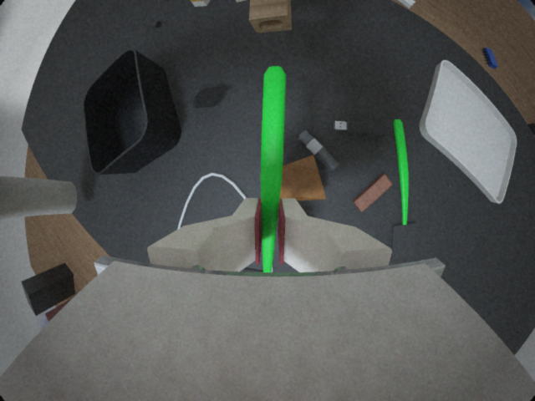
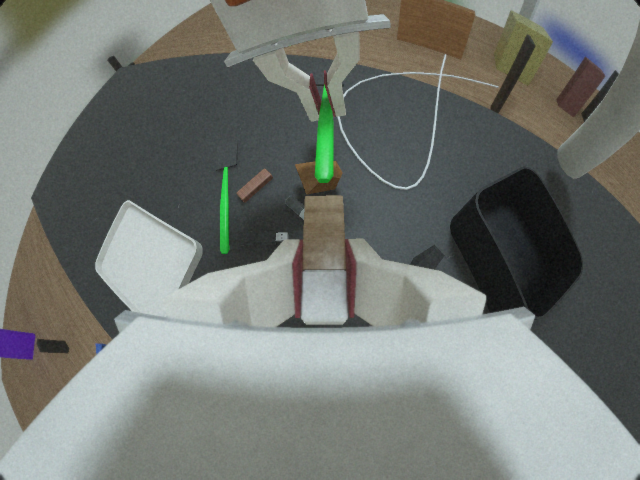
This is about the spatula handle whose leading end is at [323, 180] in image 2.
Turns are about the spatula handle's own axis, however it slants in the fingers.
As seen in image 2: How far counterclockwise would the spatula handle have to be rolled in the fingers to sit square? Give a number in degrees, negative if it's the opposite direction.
13

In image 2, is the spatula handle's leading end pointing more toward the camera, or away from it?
toward

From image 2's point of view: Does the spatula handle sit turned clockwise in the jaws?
yes

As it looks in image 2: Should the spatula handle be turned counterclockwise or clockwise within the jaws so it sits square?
counterclockwise

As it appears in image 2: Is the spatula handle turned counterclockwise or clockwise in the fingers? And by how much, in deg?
clockwise, 13°
